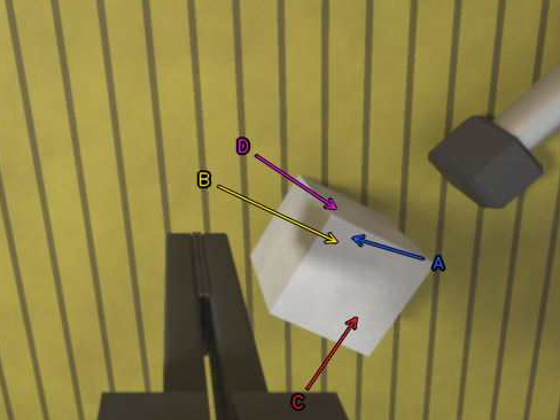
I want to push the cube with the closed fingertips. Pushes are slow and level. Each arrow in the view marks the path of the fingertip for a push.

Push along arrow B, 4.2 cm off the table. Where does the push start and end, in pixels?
From (218, 186) to (336, 241)

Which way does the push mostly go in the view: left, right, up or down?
right

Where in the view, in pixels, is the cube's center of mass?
(331, 259)

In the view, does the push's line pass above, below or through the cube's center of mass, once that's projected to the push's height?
Above it

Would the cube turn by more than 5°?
Yes.
